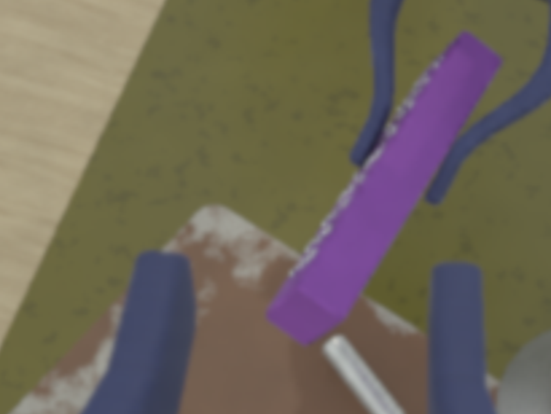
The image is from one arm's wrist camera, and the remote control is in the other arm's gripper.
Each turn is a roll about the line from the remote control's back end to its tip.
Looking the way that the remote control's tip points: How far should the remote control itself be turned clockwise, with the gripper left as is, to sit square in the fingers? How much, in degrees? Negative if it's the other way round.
18.1

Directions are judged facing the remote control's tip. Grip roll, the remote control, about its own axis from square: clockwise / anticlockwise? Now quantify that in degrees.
clockwise, 18.1°
